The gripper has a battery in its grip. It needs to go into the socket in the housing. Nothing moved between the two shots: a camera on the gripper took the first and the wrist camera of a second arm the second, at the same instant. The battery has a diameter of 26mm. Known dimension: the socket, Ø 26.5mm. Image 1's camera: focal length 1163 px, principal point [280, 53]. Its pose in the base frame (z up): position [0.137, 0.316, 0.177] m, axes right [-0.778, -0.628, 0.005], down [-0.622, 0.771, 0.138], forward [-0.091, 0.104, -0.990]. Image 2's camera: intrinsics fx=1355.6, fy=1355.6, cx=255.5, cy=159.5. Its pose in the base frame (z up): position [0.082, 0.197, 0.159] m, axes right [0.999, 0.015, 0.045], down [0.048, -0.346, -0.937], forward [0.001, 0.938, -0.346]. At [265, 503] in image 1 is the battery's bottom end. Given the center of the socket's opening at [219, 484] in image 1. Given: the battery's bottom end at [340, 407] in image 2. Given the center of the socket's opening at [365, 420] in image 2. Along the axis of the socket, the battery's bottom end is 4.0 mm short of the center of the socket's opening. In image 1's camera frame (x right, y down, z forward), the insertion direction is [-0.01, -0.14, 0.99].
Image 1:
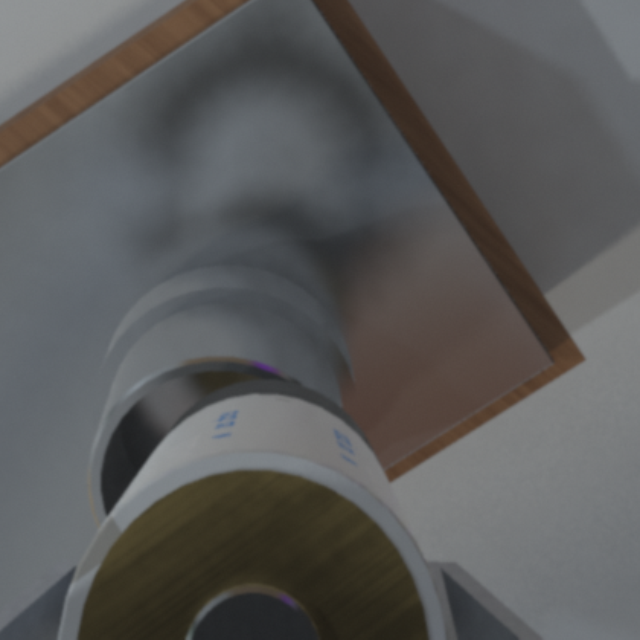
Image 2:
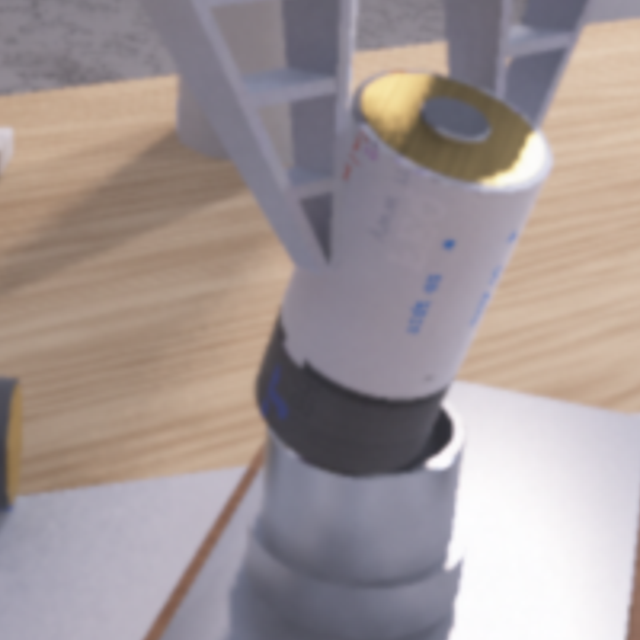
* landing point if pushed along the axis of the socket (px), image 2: [338, 430]
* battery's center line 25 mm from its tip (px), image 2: [392, 277]

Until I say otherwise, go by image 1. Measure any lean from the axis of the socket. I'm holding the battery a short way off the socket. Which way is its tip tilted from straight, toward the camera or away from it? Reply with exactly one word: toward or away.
away

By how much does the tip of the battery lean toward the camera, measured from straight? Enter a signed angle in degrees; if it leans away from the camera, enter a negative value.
-18.2°
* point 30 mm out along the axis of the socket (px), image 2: [381, 233]

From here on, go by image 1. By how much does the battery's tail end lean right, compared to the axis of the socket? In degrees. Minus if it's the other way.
-1.5
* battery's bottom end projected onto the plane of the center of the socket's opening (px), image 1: [265, 484]
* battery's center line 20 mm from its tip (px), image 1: [261, 547]

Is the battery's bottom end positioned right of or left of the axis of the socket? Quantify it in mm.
5.2 mm right

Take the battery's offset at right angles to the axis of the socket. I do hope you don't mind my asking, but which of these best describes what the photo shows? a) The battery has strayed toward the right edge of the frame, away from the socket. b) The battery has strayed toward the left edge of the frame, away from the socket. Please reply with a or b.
a
